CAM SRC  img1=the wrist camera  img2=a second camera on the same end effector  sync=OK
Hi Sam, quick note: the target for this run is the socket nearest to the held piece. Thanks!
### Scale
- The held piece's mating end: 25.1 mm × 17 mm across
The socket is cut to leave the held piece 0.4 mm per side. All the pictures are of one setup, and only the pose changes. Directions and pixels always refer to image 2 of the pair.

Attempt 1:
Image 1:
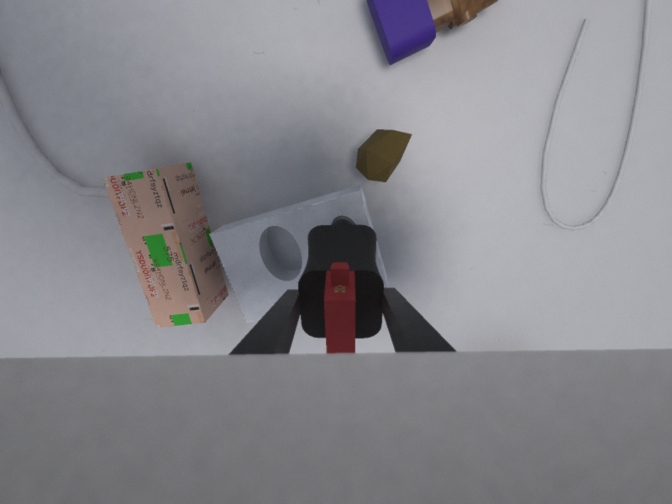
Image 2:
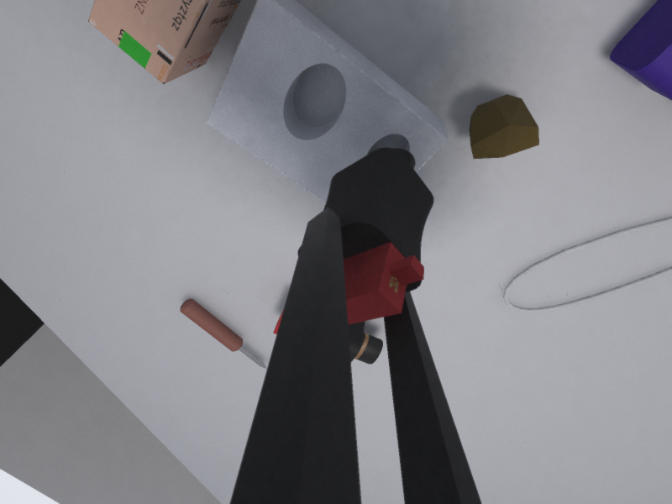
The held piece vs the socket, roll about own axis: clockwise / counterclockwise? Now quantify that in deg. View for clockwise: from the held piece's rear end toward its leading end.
16.5° clockwise
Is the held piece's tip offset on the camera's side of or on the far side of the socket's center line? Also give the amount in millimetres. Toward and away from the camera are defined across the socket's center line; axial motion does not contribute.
2 mm to the camera's side
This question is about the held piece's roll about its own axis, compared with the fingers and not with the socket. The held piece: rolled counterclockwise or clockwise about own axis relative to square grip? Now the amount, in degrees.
0.0°
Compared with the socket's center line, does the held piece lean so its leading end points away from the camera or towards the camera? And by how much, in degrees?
9.7° towards
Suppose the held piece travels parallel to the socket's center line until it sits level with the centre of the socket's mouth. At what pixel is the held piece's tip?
(390, 154)
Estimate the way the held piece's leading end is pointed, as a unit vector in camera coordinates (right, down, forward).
[0.27, -0.72, 0.64]

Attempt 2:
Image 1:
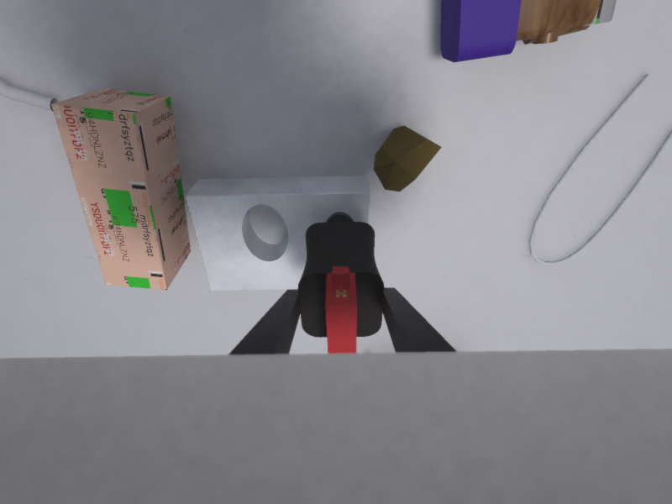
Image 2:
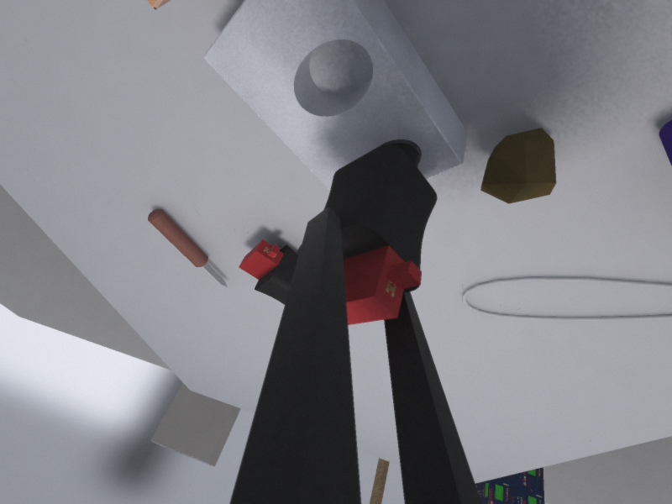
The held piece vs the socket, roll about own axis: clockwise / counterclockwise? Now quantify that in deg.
0.0°
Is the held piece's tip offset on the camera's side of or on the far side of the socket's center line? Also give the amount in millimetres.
0 mm
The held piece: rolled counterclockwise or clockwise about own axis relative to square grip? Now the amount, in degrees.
0.0°
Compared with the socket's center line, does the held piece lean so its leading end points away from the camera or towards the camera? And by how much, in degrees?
0.0°
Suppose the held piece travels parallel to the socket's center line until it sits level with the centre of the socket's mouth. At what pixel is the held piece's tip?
(393, 160)
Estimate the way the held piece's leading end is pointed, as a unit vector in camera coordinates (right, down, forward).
[0.30, -0.75, 0.59]

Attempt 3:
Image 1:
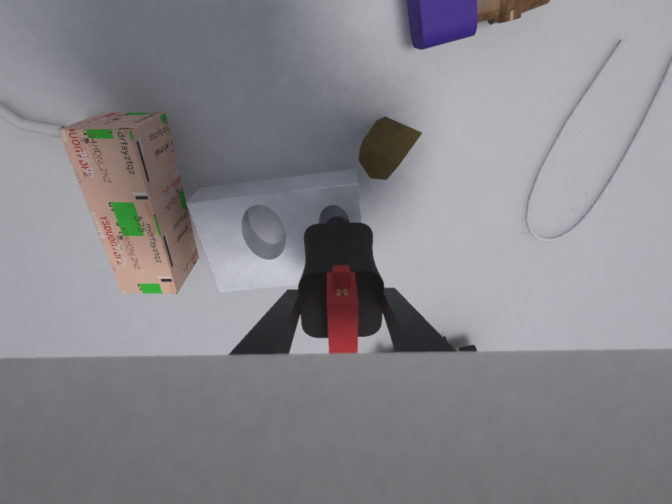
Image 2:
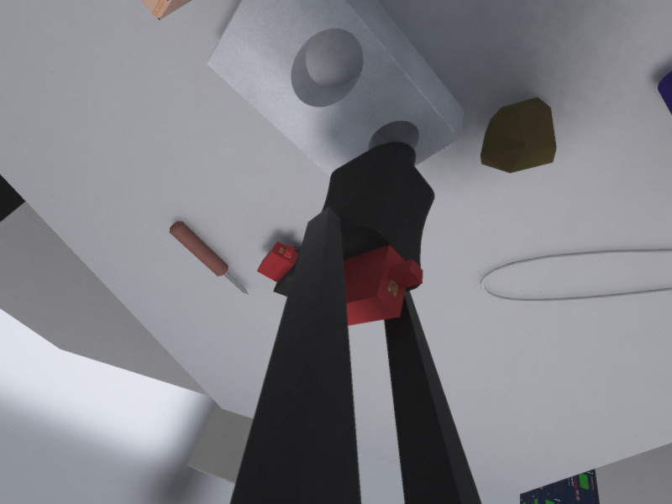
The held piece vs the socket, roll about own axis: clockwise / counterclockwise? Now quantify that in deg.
5.9° clockwise
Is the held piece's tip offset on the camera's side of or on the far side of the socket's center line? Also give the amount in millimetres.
2 mm to the far side
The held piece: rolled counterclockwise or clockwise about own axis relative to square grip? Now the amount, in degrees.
0.0°
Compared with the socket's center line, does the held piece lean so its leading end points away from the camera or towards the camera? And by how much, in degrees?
1.0° towards
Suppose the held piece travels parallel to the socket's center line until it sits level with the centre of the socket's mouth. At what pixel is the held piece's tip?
(393, 147)
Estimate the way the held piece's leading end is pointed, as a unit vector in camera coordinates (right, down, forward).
[0.27, -0.76, 0.59]

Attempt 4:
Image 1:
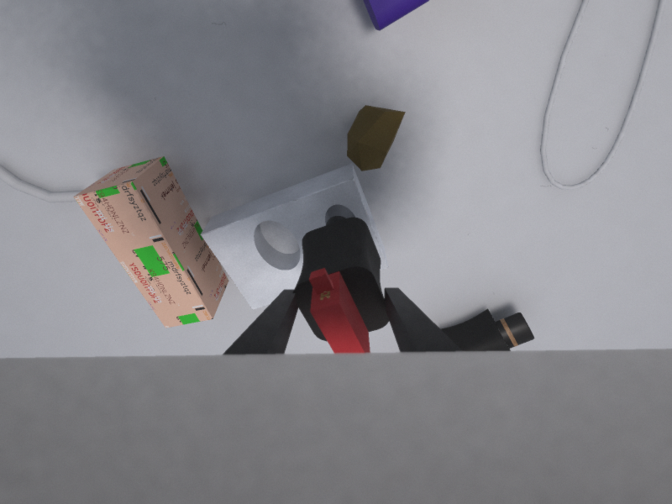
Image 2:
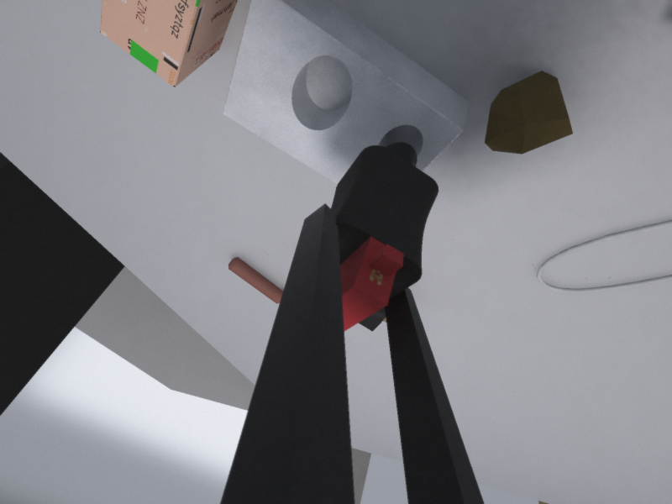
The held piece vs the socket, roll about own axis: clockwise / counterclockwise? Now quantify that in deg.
0.0°
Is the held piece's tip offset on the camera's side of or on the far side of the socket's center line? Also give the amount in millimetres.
0 mm
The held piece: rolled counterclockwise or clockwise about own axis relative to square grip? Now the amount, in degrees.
20.4° counterclockwise
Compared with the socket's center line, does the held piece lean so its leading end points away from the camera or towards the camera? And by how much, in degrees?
0.4° away
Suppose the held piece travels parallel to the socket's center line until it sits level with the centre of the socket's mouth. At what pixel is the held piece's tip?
(399, 148)
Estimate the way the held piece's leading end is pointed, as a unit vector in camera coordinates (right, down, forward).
[0.30, -0.75, 0.60]
